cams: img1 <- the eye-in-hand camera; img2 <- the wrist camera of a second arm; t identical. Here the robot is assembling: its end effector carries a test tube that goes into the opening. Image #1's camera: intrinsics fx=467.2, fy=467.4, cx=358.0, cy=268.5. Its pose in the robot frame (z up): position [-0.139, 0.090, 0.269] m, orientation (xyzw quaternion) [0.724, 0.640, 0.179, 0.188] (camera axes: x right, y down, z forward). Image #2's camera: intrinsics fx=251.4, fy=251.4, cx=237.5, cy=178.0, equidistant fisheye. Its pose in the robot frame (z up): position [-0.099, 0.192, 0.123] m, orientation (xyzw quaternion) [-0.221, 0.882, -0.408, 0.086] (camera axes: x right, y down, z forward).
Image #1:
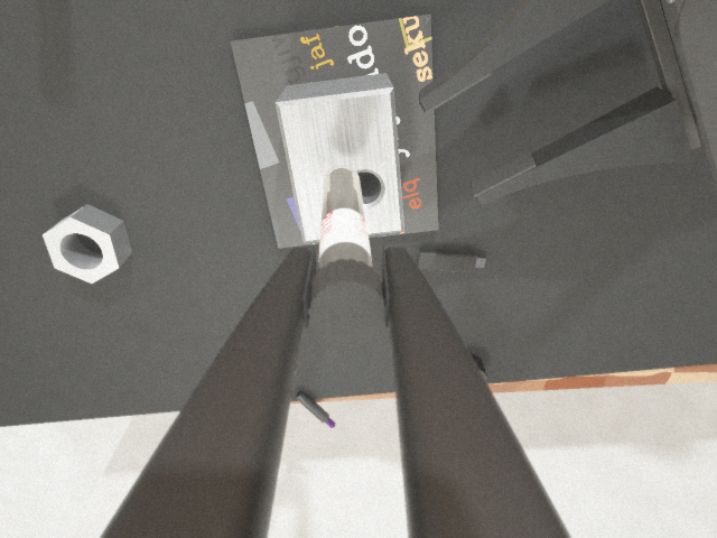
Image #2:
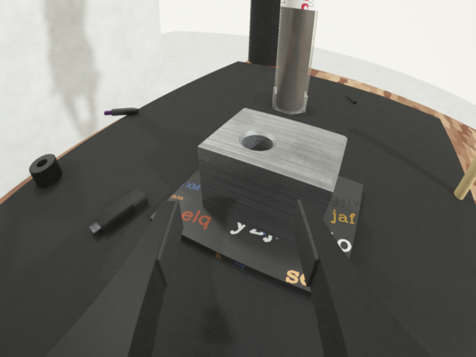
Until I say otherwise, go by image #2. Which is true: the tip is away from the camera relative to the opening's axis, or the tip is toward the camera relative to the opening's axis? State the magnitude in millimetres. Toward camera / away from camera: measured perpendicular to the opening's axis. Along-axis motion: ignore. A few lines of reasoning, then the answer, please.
Image #2: tip at (288, 107), opening at (257, 140)
Image #1: tip at (341, 182), opening at (364, 189)
Let g be the gap along the axis, d the offset away from image #2's camera, and s the offset to the right in image #2
s ≈ 13.8 mm
In image #2 it looks 17.9 mm out along the axis: 0.85 g + 0.52 d - 0.03 s = 17.9
In image #1 it looks -9.6 mm across the axis (right is positive): -0.94 d - 0.33 s = -9.6
Solving: g = 18.3 mm, d = 5.4 mm
Answer: 5.4 mm away

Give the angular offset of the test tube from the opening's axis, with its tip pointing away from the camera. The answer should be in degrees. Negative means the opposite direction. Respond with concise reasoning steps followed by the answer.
If it were straight, the test tube would be seen about 67° from end-on
It's seen about 65° from end-on
Its tail end leans 67 - 65 = 2° toward the camera, so its tip points away from the camera
Answer: +2

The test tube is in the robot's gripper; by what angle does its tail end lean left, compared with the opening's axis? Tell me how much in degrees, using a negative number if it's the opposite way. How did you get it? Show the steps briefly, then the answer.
Tip at (288, 107)
30 mm back along its center line: (295, 49)
If it were straight, that would be at (296, 49)
The difference has a component of 0.7 px left
At about 2.22 px/mm, that's 0.7 / 2.22 = 0.3 mm
Its tail end leans asin(0.3 / 30) = 1° that way, so its tip points right
Answer: +1
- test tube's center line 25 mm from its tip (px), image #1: (342, 203)
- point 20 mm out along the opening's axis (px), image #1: (365, 205)
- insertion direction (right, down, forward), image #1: [-0.02, -0.50, 0.87]
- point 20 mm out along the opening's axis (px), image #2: (260, 105)
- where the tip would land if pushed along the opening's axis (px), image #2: (284, 138)
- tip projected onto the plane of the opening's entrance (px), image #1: (342, 168)

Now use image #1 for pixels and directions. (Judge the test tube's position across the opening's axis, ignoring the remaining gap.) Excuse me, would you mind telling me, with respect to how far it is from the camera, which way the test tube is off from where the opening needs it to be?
Too near the camera
